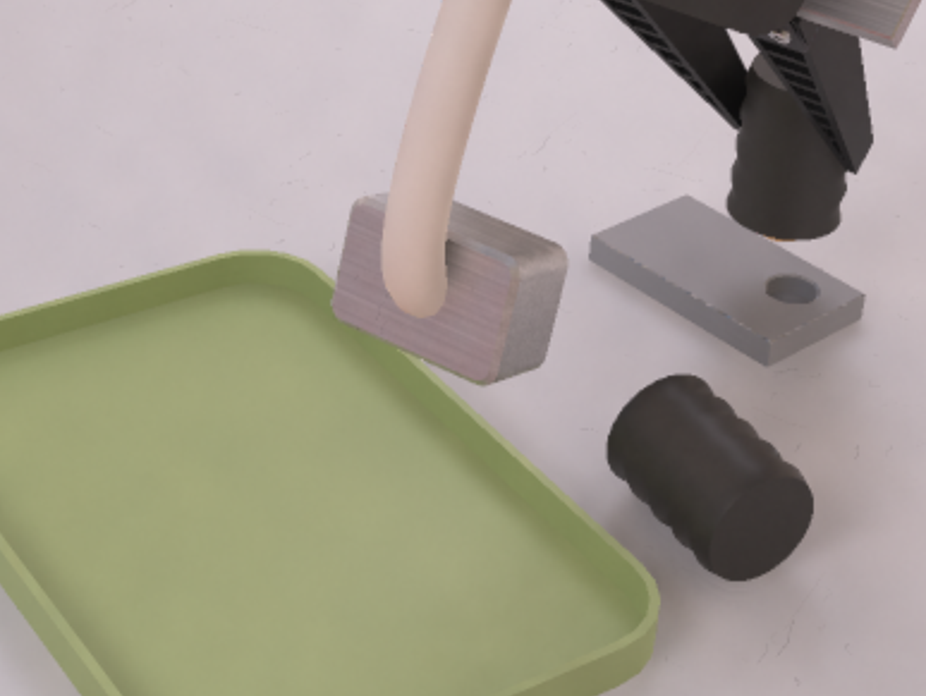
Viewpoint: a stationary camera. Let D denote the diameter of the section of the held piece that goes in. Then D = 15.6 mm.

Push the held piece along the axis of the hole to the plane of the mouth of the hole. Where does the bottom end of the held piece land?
[771, 282]
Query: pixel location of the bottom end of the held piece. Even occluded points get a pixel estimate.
[780, 228]
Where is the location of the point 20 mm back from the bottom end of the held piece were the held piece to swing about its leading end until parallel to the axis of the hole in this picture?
[789, 169]
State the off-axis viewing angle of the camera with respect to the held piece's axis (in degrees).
60
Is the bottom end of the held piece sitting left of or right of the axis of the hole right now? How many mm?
6 mm left
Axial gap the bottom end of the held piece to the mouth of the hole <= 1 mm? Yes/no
No
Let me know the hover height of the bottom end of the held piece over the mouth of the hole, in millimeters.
19
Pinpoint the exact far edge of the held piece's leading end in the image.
[782, 216]
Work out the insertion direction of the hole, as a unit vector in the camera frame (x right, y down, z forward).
[-0.08, 0.84, 0.54]
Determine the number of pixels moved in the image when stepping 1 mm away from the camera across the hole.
1.7
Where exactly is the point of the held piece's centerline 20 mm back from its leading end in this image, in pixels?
[790, 170]
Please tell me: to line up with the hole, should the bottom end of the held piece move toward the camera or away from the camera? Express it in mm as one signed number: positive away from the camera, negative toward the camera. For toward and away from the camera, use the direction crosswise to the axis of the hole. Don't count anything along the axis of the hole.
-2
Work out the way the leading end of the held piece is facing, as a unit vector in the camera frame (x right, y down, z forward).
[-0.09, 0.83, 0.55]
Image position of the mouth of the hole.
[791, 288]
